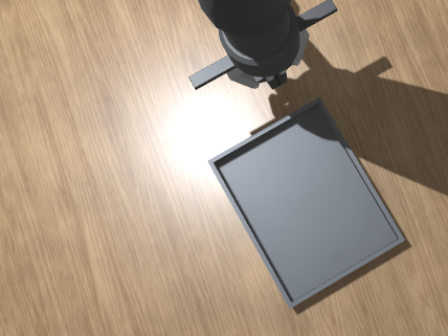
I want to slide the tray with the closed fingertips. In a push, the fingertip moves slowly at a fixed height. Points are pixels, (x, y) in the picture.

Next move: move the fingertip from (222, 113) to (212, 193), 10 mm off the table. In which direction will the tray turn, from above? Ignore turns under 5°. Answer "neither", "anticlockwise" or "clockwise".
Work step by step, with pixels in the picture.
In the picture, it goes mostly down.
The center of mass is at (305, 201).
The push's line passes left of the center of mass.
Pushing down, left of the center of mass, turns it counterclockwise.
Answer: anticlockwise
